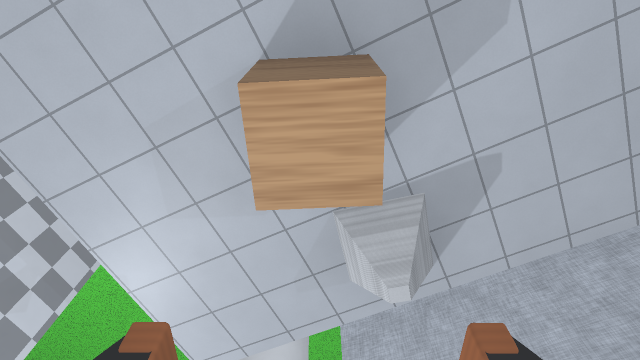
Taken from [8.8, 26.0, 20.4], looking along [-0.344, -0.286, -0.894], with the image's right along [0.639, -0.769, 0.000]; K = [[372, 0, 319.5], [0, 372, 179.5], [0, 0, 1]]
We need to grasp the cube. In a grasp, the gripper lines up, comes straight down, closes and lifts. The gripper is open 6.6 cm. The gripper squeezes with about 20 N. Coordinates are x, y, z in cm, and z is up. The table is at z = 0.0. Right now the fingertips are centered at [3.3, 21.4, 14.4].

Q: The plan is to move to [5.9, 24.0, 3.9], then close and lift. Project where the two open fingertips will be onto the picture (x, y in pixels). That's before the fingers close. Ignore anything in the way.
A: [237, 82] and [388, 82]

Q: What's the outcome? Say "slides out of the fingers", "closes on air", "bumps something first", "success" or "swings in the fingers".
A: success

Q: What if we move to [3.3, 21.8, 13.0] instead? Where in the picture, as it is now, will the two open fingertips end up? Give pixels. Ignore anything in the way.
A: [182, 289] and [434, 290]

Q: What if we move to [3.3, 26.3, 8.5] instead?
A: [107, 128] and [305, 129]

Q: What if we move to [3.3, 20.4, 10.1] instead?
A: [246, 248] and [439, 249]
